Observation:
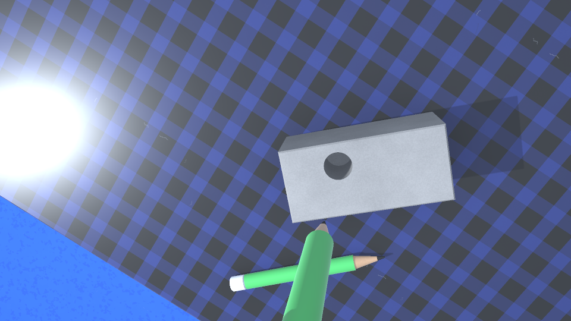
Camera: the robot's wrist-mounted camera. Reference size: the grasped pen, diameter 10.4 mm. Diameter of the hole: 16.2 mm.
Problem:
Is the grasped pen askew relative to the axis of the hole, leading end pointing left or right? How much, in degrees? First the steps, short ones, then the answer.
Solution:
Leading end at (324, 222)
50 mm back along its center line: (310, 281)
If it were straight, that would be at (317, 279)
The difference has a component of 7.0 px left
At about 3.2 px/mm, that's 7.0 / 3.2 = 2.2 mm
Its back end leans asin(2.2 / 50) = 3° that way, so its leading end points right
Final answer: Right, 3°
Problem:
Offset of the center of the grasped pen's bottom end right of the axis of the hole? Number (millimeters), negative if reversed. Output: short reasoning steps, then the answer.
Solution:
Leading end at (324, 222), hole at (338, 166)
Gap along the axis ≈ 83.3 mm
Pushed straight in, it lands at (330, 169)
Its miss has a component of 7.9 px left
Scale that way ≈ 1.77 px/mm
Offset = 7.9 / 1.77 = 4.5 mm
Final answer: -4.5
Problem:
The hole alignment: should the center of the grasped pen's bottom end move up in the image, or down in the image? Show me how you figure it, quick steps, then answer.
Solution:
Leading end at (324, 222), hole at (338, 166)
Gap along the axis ≈ 83.3 mm
Pushed straight in, it lands at (330, 169)
Its miss has a component of 3.3 px down in the image
Scale that way ≈ 1.7 px/mm
Offset = 3.3 / 1.7 = 1.9 mm
Final answer: Up
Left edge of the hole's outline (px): (323, 165)
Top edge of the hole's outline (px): (338, 152)
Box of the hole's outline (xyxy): [323, 152, 352, 179]
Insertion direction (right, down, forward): [0.11, -0.24, 0.96]
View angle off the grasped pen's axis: 22°
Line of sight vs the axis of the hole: 15°
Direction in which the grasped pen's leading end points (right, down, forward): [0.16, -0.26, 0.95]
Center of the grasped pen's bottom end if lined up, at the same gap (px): (335, 218)
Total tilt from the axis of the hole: 3°
